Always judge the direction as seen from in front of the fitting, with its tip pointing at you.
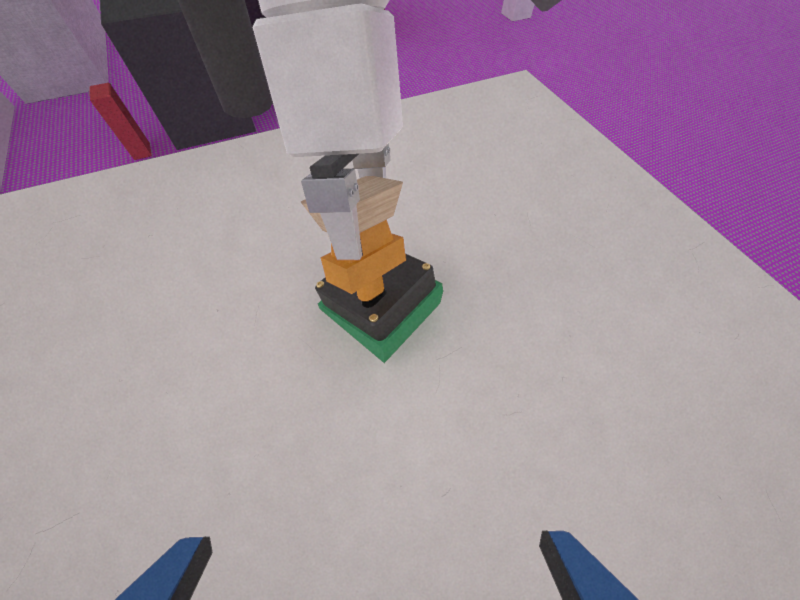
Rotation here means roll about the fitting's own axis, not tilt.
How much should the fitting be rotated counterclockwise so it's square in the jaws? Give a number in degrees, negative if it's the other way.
-32
